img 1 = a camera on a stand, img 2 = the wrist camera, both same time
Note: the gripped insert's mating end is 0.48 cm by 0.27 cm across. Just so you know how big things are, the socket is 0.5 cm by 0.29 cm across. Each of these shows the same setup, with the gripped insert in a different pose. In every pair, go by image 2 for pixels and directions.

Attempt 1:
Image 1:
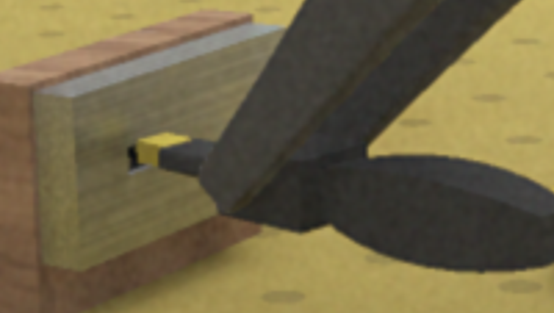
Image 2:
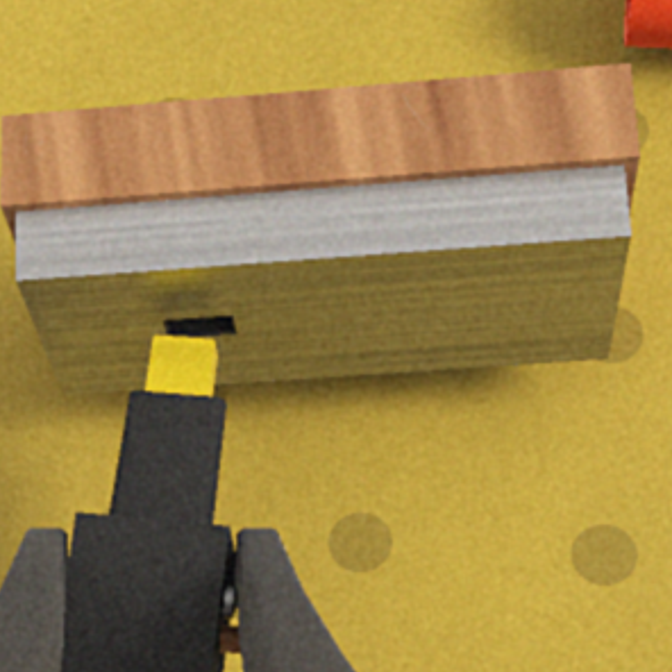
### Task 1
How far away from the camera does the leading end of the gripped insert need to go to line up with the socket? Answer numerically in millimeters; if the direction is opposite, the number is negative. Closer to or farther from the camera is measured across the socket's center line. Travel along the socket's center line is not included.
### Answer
1.4
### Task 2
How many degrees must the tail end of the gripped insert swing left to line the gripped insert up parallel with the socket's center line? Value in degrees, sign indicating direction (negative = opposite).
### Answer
-8
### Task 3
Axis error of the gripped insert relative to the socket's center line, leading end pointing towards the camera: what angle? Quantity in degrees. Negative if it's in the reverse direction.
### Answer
2
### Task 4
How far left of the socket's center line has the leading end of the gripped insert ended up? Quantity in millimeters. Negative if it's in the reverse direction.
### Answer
1.1
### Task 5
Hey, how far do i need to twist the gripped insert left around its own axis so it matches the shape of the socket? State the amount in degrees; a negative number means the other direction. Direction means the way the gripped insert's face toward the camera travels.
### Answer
1

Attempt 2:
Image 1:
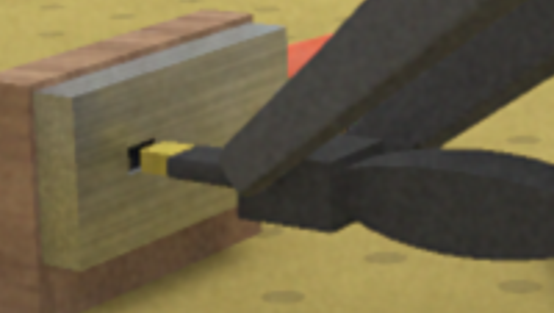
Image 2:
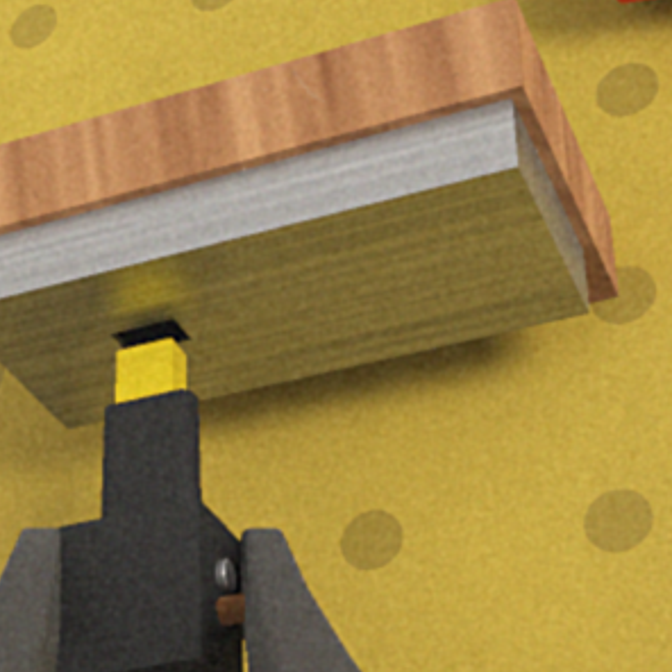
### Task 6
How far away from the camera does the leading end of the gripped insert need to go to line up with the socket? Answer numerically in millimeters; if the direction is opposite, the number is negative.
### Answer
0.1
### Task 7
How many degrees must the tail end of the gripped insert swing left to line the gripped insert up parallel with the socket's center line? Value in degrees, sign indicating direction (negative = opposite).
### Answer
0
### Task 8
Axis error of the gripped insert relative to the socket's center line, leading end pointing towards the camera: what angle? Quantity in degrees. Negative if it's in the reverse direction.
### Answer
0
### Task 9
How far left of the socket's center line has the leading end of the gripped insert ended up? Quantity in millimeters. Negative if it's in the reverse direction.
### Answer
0.0
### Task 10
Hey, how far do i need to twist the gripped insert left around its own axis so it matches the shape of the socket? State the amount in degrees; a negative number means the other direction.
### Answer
0

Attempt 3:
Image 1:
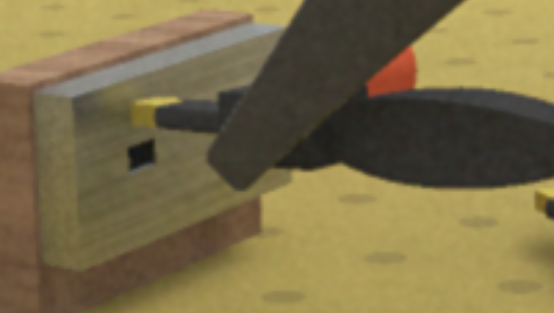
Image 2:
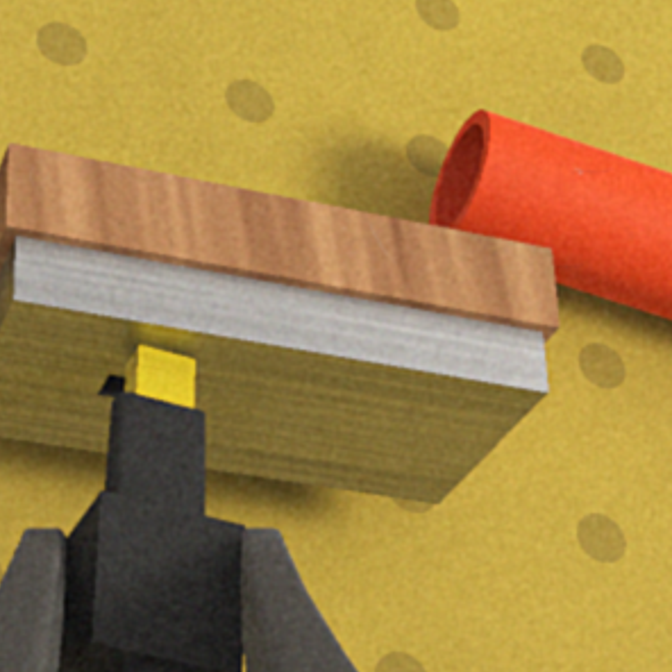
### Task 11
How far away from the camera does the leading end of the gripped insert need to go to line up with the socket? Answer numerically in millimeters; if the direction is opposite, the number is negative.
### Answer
5.1
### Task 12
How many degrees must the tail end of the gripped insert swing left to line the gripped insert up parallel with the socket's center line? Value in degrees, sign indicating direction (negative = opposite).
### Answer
-2
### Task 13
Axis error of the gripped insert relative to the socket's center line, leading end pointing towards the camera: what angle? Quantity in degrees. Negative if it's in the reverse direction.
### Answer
-4
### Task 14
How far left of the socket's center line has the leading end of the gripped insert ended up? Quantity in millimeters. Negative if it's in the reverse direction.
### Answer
-2.0
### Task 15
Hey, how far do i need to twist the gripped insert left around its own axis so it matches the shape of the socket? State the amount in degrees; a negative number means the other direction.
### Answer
4

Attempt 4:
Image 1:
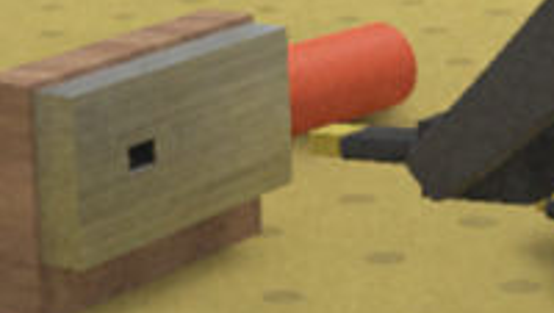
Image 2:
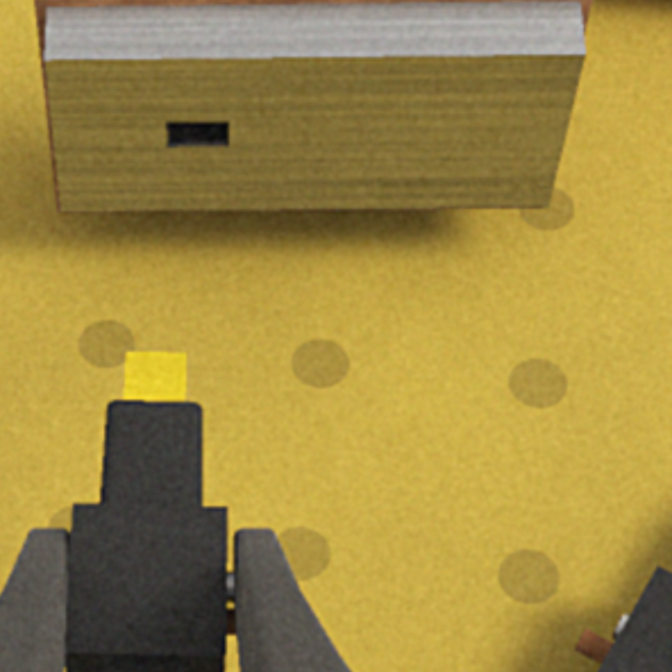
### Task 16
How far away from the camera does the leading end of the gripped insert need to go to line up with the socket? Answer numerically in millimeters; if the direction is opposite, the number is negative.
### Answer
5.8
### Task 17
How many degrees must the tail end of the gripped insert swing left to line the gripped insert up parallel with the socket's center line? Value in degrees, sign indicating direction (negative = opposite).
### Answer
-1
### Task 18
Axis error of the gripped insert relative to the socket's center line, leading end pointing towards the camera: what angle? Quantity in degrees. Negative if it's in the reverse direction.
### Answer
-3
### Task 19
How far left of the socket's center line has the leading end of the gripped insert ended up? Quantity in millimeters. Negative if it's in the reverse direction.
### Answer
3.3
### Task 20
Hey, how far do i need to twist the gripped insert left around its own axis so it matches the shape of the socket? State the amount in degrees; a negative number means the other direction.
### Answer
2

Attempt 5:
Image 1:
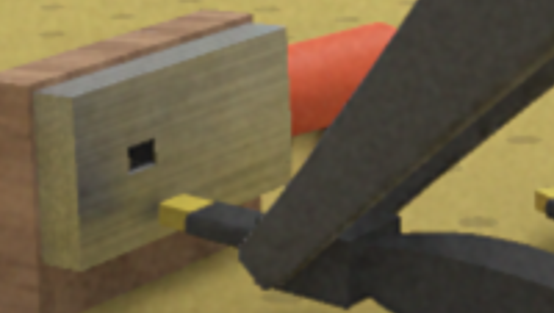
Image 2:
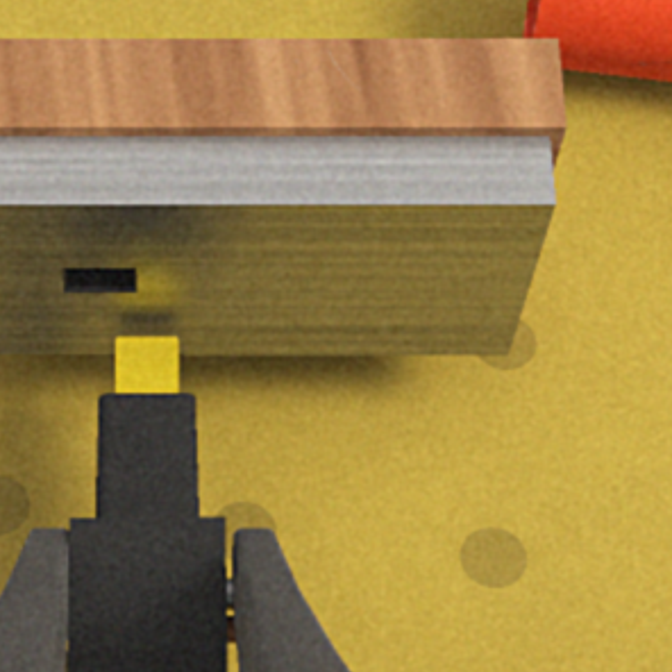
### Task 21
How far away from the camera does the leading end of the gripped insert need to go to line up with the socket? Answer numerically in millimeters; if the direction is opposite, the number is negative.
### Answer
-7.2
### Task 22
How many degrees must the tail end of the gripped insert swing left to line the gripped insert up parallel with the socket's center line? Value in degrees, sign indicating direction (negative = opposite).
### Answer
0
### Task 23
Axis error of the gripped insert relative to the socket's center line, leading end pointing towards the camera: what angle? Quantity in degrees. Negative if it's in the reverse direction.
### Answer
5
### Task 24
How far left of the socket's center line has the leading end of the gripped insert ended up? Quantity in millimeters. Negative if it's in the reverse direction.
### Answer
-3.6
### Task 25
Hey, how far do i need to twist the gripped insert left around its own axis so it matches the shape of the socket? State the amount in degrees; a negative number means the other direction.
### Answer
0

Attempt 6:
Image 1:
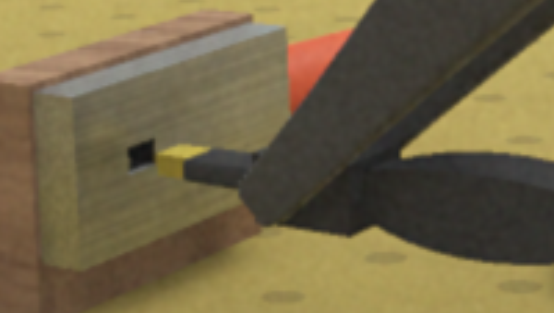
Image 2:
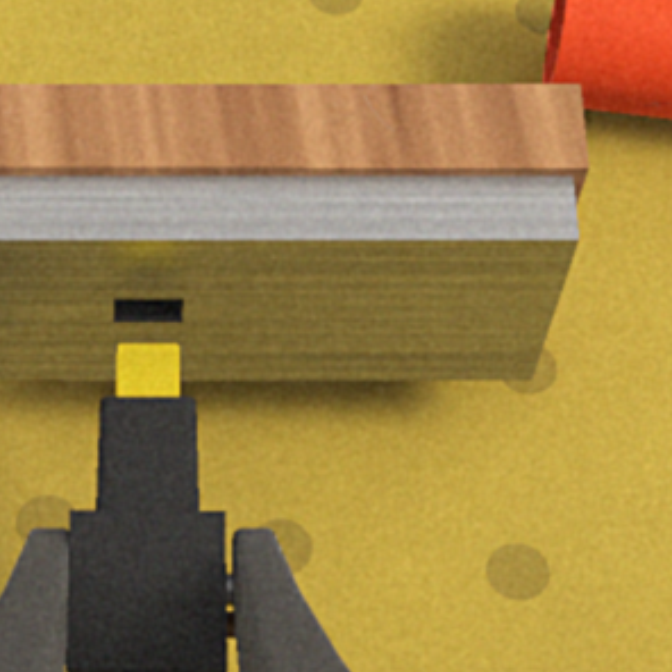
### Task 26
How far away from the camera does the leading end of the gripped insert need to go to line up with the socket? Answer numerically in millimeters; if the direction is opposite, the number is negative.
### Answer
0.0
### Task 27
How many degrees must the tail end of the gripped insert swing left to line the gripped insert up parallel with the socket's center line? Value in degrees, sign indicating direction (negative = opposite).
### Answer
0
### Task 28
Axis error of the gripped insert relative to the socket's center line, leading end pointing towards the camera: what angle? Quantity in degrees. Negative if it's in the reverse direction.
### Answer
0
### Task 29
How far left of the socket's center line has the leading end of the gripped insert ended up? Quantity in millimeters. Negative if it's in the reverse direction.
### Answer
0.0
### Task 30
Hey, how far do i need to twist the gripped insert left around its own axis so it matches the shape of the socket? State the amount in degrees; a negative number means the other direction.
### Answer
0
